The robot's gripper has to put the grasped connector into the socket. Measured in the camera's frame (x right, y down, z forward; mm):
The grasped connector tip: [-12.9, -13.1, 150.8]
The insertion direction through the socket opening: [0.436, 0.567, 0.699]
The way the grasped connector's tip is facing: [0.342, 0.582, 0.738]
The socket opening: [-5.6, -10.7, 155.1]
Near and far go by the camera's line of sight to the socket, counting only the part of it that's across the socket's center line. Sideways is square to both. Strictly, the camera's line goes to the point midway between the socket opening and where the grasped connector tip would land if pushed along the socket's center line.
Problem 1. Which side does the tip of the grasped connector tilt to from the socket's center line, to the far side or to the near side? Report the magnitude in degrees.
3.5° to the far side

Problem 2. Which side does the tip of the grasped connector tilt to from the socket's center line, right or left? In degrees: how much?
4.8° left

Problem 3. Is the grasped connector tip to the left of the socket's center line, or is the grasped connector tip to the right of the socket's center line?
left
